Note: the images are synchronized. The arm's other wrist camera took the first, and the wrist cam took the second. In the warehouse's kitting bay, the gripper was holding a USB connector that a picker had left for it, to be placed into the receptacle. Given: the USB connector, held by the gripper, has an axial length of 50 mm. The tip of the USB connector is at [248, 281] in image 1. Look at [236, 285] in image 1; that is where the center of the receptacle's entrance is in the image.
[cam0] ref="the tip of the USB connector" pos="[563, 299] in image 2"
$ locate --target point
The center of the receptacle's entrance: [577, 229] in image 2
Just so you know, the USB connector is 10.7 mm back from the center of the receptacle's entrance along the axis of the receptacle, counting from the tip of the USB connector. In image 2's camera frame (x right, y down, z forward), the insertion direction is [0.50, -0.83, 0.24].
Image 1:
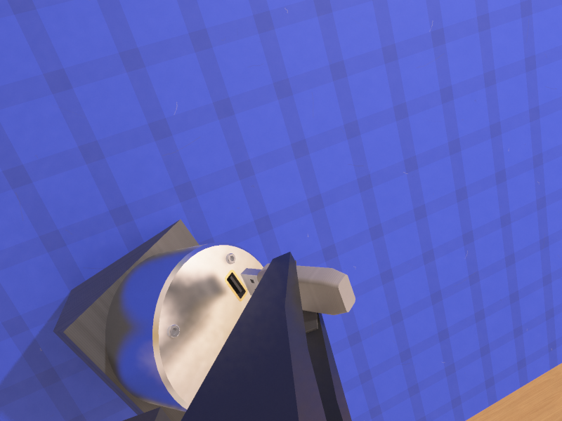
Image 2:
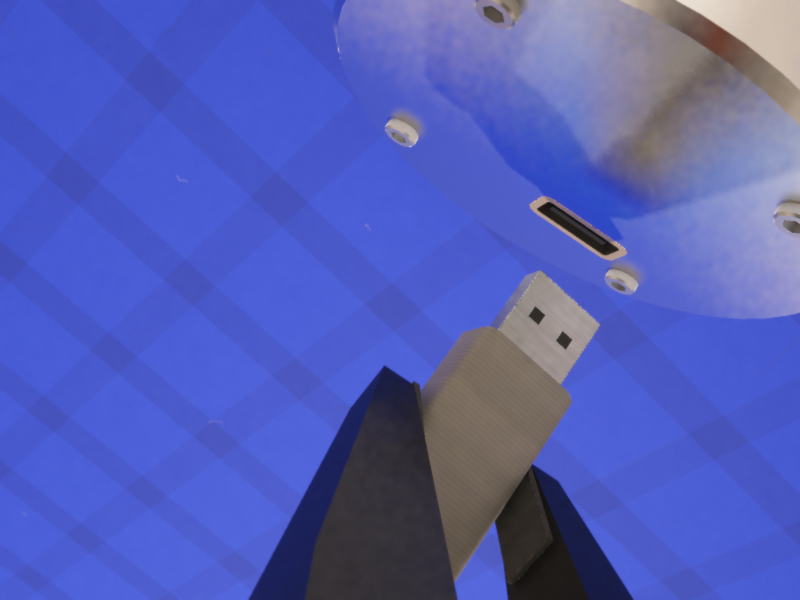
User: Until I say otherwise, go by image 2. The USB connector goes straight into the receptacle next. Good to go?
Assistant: No. Tilt the USB connector's back end 5 deg right and 7 deg away from the camera, pivoting on its leading end. Roll it 6 deg counterclockwise, as seen from its back end. Move the USB connector 0.0032 m left and 0.0006 m away from the camera. Then slide it straight in.
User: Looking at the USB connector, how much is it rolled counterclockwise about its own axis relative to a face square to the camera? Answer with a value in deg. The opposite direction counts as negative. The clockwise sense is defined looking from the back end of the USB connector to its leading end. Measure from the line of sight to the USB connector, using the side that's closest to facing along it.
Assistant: -20
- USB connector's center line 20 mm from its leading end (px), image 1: [283, 285]
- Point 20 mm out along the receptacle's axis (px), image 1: [268, 283]
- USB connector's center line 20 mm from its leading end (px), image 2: [487, 410]
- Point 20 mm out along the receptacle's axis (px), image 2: [512, 344]
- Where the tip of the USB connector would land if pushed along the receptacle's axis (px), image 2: [597, 238]
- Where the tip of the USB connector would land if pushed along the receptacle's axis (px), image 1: [231, 283]
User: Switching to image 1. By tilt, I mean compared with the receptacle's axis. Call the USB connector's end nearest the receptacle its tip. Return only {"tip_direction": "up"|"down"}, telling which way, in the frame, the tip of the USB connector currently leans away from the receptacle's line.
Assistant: {"tip_direction": "up"}
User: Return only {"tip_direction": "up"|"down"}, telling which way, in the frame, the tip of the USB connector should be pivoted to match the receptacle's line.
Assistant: {"tip_direction": "down"}
